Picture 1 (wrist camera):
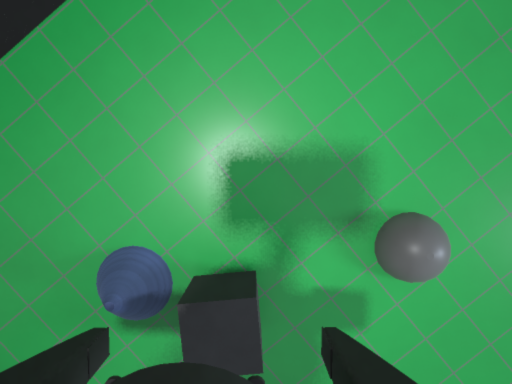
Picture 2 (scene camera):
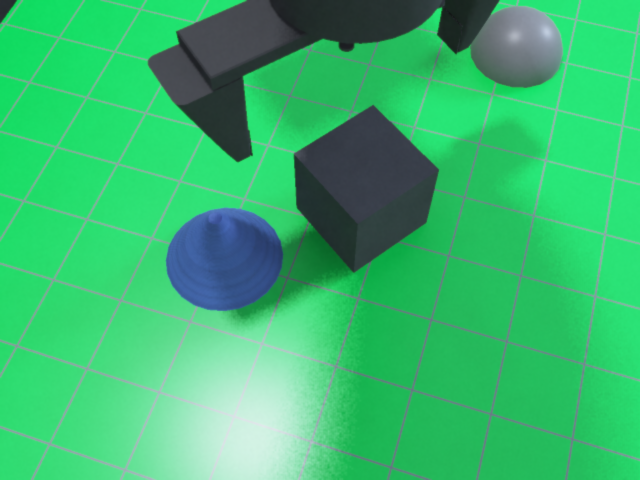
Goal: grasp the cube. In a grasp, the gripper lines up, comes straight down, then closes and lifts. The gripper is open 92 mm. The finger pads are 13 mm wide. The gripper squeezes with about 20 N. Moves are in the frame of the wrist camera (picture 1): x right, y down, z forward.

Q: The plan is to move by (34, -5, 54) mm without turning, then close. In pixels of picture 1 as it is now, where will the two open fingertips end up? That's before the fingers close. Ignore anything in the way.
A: (208, 287) and (356, 287)

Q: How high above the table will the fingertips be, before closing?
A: 15 mm

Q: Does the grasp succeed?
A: No.
